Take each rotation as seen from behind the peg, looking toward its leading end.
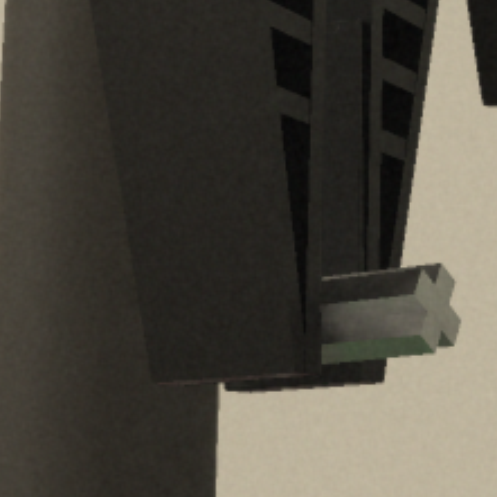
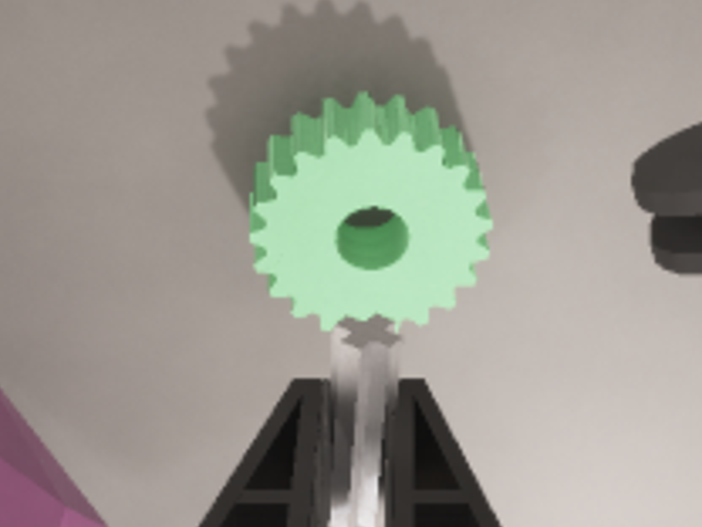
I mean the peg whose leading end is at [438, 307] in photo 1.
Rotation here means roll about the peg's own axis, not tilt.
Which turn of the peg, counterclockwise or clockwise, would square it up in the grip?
clockwise
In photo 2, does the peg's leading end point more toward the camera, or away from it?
toward
